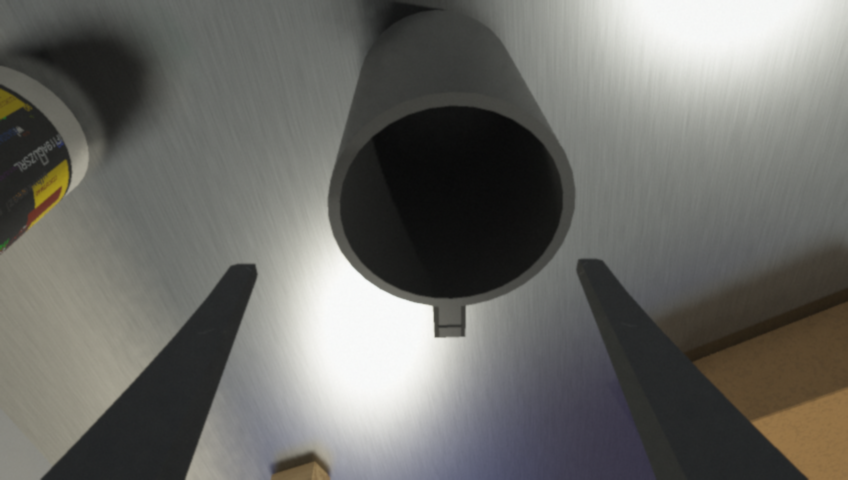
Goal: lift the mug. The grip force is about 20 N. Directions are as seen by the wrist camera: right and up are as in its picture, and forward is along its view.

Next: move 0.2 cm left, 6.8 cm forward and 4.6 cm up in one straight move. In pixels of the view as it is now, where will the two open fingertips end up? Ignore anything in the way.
[310, 135] and [520, 133]

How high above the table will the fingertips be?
5.2 cm

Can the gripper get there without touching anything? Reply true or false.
false
